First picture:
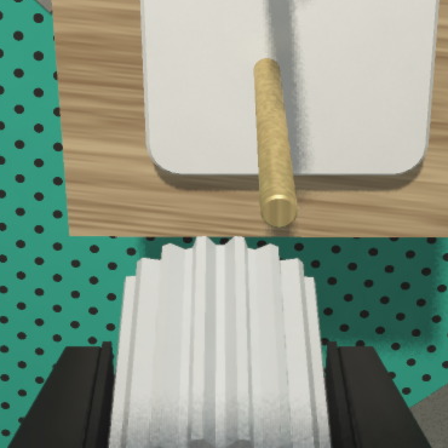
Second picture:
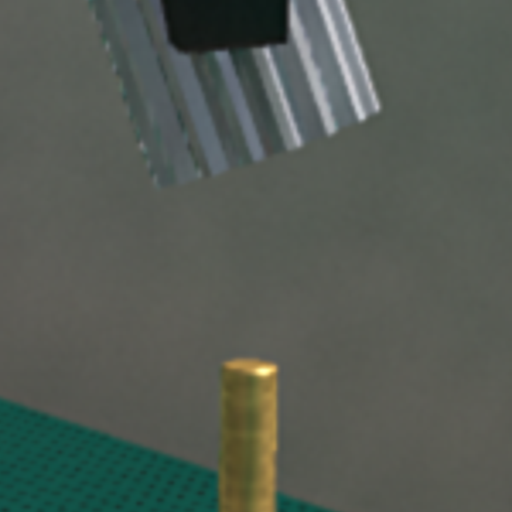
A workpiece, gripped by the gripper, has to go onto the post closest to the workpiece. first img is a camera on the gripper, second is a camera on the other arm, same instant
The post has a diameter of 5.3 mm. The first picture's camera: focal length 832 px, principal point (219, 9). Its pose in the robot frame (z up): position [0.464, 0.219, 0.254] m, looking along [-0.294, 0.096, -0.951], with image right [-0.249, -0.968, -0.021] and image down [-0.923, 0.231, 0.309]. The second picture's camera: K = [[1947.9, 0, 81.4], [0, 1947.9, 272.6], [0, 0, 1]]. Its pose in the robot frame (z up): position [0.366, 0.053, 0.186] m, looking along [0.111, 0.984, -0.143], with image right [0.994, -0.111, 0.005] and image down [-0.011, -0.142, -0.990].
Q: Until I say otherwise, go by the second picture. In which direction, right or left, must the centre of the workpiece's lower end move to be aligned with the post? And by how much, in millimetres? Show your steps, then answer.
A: Leading end at (266, 148), post at (248, 364)
Gap along the axis ≈ 19.6 mm
Pushed straight on, it lands at (262, 349)
Its miss has a component of 13.8 px right
Scale that way ≈ 10.55 px/mm
Offset = 13.8 / 10.55 = 1.3 mm
Answer: Left, 1.3 mm

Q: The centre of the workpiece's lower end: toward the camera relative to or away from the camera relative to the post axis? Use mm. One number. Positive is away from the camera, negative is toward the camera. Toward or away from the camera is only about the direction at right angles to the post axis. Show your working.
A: The second picture: leading end at (266, 148), post at (248, 364)
The first picture: leading end at (219, 295), post at (279, 212)
Let g be the gap along the axis, d the offset away from the second picture's camera, and s the offset to the right in the second picture
s ≈ 1.3 mm
In the second picture it looks 20.8 mm out along the axis: 0.98 g + 0.19 d = 20.8
In the first picture it looks -7.8 mm across the axis (right is positive): -1.0 d + 0.05 s = -7.8
Solving: g = 19.7 mm, d = 7.9 mm
Answer: 7.9

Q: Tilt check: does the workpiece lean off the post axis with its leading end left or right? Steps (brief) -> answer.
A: Leading end at (266, 148)
10 mm back along its center line: (231, 49)
If it were straight, that would be at (268, 42)
The difference has a component of 36.5 px left
At about 10.55 px/mm, that's 36.5 / 10.55 = 3.5 mm
Its back end leans asin(3.5 / 10) = 20° that way, so its leading end points right
Answer: Right
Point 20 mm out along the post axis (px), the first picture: (287, 304)
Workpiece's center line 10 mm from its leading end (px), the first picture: (219, 376)
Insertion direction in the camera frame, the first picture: [0.02, -0.31, 0.95]
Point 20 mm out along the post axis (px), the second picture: (252, 150)
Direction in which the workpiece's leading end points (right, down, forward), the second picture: [0.34, 0.93, 0.11]
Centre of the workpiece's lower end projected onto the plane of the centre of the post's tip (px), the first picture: (222, 206)
